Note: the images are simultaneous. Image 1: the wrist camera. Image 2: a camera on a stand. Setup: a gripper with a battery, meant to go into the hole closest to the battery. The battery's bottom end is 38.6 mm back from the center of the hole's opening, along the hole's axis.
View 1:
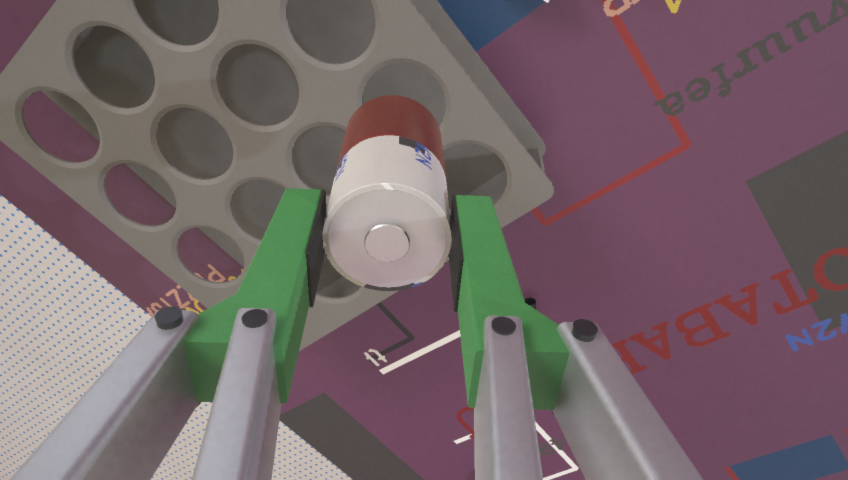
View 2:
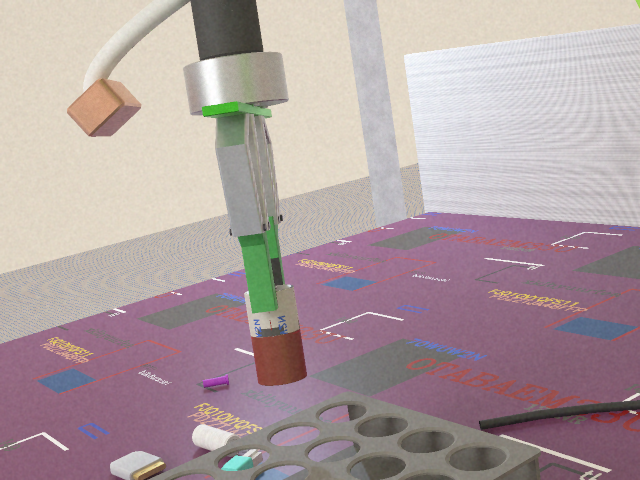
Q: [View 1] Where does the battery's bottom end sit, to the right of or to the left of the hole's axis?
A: Right
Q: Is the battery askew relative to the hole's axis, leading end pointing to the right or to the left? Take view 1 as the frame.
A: Left
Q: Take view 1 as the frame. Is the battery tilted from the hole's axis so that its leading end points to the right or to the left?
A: Left
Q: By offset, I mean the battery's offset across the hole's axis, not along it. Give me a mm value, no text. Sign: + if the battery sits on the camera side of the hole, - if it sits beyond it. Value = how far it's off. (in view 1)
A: 2.1
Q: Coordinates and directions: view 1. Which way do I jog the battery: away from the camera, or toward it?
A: away
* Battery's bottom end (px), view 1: [393, 141]
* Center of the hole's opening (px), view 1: [403, 106]
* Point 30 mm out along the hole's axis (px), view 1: [392, 136]
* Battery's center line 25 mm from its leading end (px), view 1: [391, 175]
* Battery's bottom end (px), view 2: [282, 379]
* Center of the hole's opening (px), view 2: [294, 433]
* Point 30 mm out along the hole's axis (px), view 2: [287, 391]
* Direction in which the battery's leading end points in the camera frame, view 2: [0.15, 0.99, 0.09]
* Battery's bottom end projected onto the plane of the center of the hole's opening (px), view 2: [292, 433]
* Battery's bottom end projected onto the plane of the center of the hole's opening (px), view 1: [406, 101]
